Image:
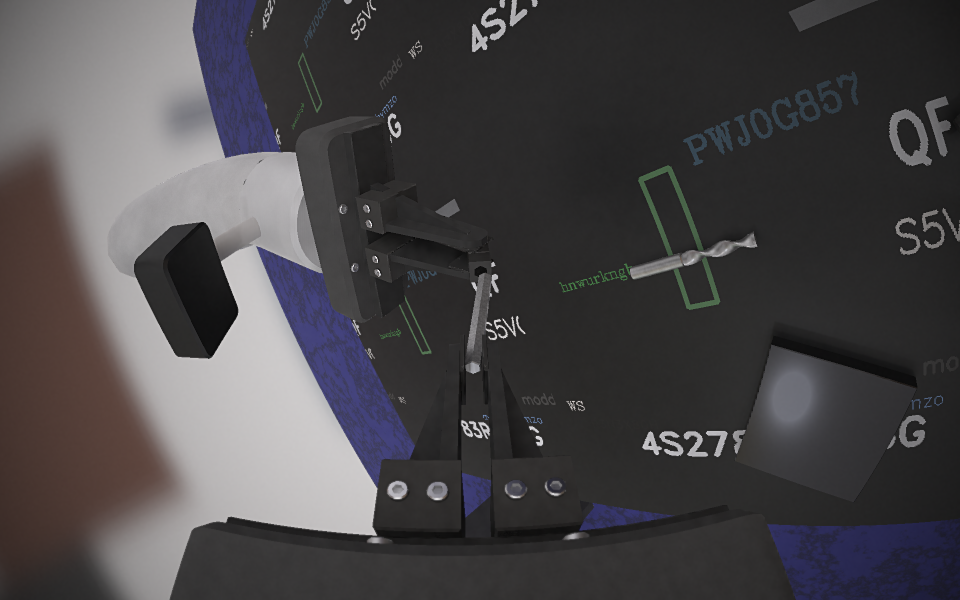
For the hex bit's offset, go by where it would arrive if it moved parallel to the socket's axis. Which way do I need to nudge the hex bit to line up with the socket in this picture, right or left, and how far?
Left, 1 mm
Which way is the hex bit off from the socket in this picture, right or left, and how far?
Right, 1 mm
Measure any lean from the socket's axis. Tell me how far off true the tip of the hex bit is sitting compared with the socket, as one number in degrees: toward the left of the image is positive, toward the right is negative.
-9.3°
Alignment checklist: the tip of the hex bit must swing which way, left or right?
left
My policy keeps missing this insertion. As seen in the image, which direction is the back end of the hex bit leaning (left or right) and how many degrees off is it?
Left, 9.3 degrees
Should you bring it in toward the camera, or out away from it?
Out away from it
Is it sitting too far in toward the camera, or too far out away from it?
Too far in toward the camera
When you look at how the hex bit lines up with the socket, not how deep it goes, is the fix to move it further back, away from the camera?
Yes
